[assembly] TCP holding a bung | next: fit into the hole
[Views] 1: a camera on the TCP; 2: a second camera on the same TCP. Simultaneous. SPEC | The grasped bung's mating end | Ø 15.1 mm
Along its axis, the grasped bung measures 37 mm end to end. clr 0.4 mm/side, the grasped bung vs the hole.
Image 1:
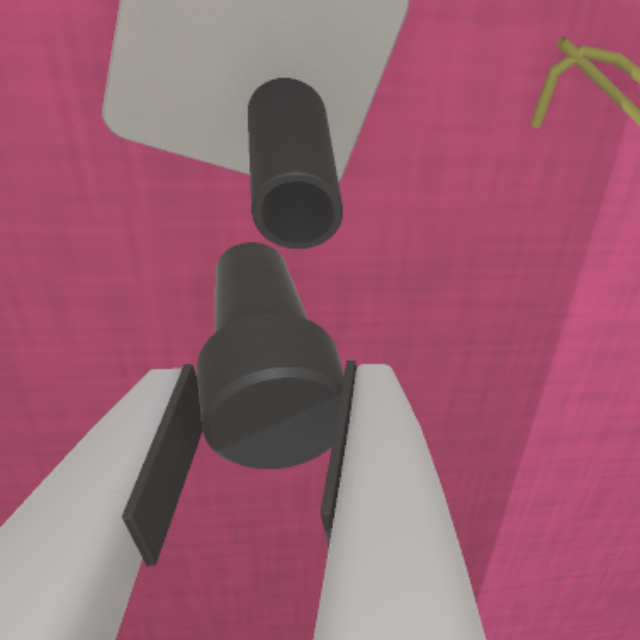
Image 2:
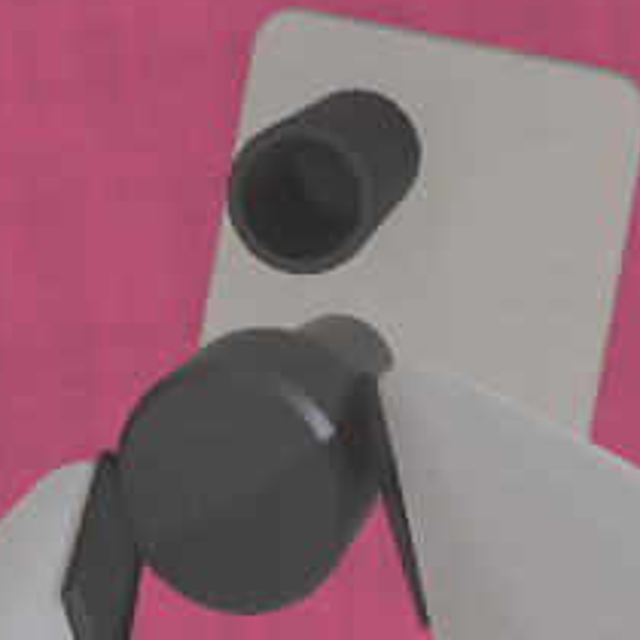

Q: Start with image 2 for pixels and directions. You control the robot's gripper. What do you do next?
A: Swing the bung's back end 5 deg right, pivoting on its leading end. Shift the bung 11.6 mm left and 11.7 mm toward the top of the picture. Then guide it straight in.
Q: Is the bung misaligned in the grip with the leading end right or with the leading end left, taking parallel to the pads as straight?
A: right
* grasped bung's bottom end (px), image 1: (251, 271)
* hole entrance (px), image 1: (298, 213)
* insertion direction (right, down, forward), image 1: [-0.21, -0.73, 0.65]
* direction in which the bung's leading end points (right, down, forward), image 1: [-0.29, -0.71, 0.64]
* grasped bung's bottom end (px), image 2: (339, 371)
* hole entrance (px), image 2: (300, 198)
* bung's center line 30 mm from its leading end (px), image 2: (252, 465)
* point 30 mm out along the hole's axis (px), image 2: (247, 240)
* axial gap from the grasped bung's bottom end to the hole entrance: 37.5 mm
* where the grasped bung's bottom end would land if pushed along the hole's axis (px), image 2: (390, 294)
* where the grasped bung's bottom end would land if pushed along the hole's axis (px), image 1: (247, 158)
